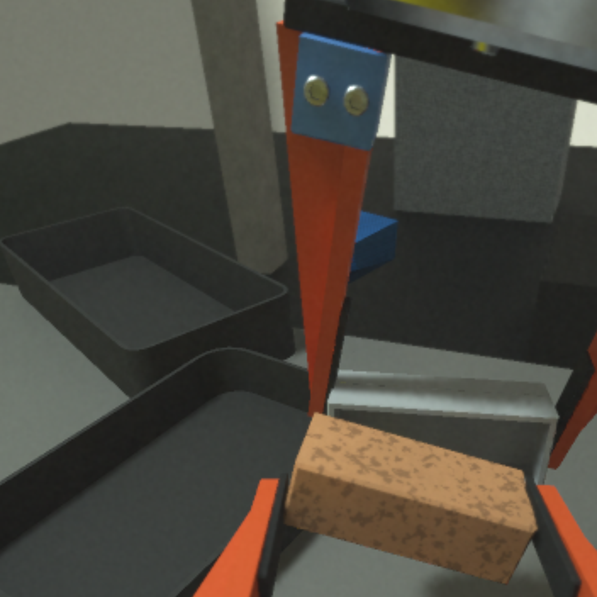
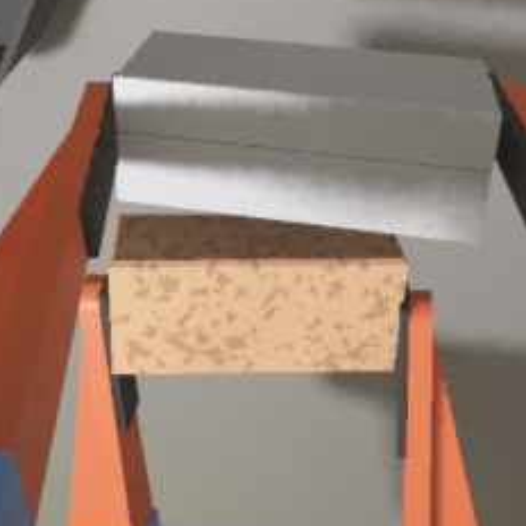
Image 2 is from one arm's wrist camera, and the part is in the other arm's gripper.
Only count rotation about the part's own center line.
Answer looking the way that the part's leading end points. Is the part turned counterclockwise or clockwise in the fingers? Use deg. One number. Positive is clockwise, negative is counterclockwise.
+13
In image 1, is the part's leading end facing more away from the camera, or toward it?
away
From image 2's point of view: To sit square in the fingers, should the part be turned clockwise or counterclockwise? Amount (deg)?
clockwise, 13 deg
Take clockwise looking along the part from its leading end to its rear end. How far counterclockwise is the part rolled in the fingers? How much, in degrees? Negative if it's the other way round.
+13
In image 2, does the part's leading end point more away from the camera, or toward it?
toward
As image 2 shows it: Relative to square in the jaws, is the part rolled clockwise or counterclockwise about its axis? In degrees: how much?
counterclockwise, 13 deg
